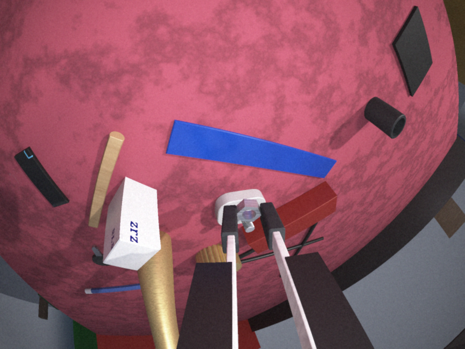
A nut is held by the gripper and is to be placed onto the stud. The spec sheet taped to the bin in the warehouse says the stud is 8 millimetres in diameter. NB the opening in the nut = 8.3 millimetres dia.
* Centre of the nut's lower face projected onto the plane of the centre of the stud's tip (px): [245, 200]
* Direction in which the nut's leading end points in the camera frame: [-0.03, -0.60, 0.80]
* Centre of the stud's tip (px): [250, 229]
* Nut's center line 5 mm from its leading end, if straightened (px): [251, 212]
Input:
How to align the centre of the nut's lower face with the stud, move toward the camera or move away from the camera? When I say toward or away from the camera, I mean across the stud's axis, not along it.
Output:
Away
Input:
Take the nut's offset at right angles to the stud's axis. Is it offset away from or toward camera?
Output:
Toward
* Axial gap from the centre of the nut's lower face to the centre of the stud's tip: 4.6 mm
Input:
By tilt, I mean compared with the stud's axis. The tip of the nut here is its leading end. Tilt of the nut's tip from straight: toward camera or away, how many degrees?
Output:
Away, 10.3°
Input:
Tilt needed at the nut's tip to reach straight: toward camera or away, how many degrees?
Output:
Toward, 10.3°
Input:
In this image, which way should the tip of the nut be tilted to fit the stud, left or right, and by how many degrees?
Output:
Left, 12.8 degrees
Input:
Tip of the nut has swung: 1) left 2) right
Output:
2
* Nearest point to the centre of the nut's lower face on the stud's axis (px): [252, 234]
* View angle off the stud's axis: 62.3°
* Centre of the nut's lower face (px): [248, 206]
